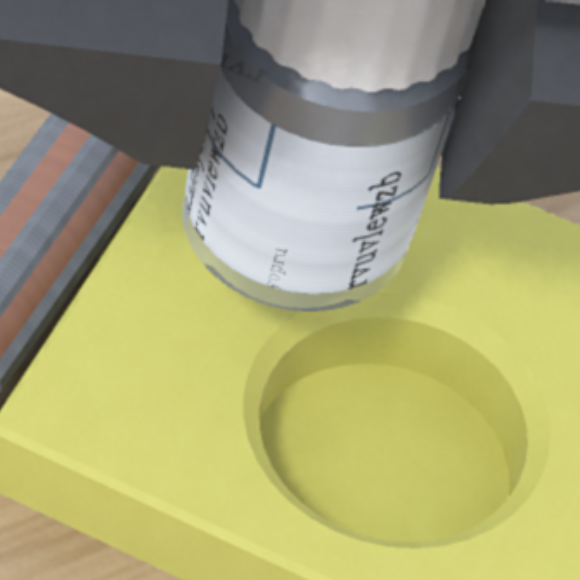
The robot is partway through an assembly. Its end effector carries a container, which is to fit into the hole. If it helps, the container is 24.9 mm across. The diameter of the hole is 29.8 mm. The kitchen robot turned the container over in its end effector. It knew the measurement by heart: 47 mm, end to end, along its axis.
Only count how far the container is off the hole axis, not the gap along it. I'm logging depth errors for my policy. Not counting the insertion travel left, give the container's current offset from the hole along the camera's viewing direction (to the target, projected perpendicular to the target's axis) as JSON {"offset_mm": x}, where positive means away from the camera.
{"offset_mm": 13.0}
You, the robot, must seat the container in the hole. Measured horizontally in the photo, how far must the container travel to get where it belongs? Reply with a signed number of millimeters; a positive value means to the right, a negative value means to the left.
+16.0 mm
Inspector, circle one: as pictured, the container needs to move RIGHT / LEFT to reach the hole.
Right
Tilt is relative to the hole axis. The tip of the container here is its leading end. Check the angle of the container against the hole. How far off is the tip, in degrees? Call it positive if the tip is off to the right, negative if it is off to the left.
-2°
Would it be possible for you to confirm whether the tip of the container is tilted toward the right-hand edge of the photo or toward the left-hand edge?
It is tilted toward the left-hand edge.
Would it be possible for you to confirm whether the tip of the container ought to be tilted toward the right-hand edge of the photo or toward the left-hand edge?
It ought to be tilted toward the right-hand edge.
